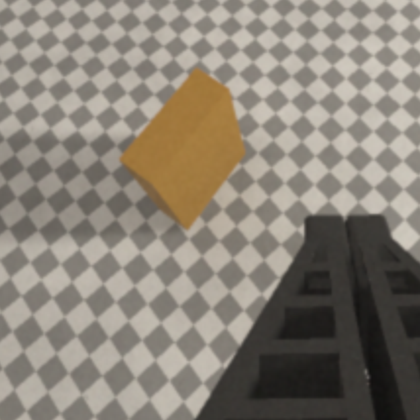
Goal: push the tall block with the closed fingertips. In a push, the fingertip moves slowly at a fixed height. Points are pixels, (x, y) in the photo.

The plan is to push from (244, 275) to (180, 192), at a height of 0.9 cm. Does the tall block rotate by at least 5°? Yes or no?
Yes
